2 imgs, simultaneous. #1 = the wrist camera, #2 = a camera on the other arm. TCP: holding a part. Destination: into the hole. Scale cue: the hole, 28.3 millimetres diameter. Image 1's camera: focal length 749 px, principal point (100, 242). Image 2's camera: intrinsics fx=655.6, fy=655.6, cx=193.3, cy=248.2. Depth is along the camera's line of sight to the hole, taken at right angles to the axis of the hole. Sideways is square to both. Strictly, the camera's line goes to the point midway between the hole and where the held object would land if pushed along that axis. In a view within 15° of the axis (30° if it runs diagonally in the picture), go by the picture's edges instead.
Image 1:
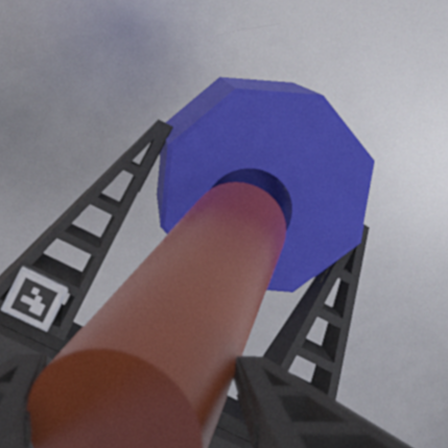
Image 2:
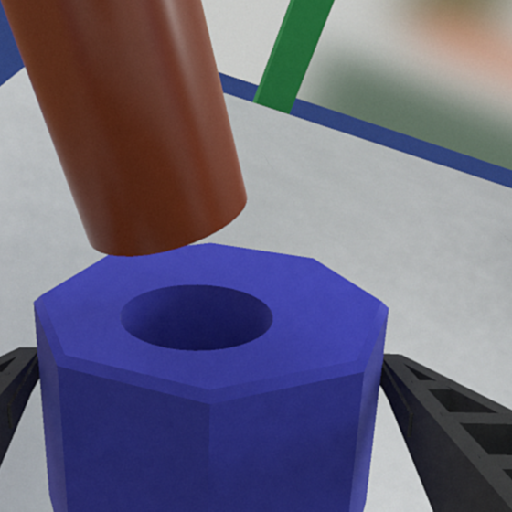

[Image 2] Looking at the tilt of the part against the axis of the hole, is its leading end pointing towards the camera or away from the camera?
Away

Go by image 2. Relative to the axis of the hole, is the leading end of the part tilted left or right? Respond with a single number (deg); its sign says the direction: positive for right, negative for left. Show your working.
Leading end at (166, 214)
30 mm back along its center line: (114, 38)
If it were straight, that would be at (165, 29)
The difference has a component of 49.9 px left
At about 6.53 px/mm, that's 49.9 / 6.53 = 7.6 mm
Its tail end leans asin(7.6 / 30) = 15° that way, so its leading end points right
So: 15

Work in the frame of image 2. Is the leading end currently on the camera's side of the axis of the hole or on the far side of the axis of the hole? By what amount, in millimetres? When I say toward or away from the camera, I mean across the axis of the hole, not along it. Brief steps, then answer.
Image 2: leading end at (166, 214), hole at (196, 314)
Image 1: leading end at (236, 229), hole at (247, 211)
Let g be the gap along the axis, d the offset away from image 2's camera, and s the offset to the right in image 2
s ≈ -5.3 mm
In image 2 it looks 16.9 mm out along the axis: 0.9 g + 0.43 d + 0.01 s = 16.9
In image 1 it looks -5.1 mm across the axis (right is positive): 0.82 d + 0.57 s = -5.1
Solving: g = 20.0 mm, d = -2.5 mm
So: Camera's side, 2.5 mm

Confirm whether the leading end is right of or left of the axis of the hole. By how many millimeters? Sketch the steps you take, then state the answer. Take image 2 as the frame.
Leading end at (166, 214), hole at (196, 314)
Gap along the axis ≈ 20.0 mm
Pushed straight in, it lands at (167, 320)
Its miss has a component of 28.8 px left
Scale that way ≈ 5.46 px/mm
Offset = 28.8 / 5.46 = 5.3 mm
So: Left, 5.3 mm
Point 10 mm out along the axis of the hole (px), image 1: (252, 220)
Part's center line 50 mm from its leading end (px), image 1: (201, 286)
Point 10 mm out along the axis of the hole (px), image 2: (196, 263)
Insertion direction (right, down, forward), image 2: [-0.01, 0.94, 0.34]
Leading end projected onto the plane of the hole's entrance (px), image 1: (228, 212)
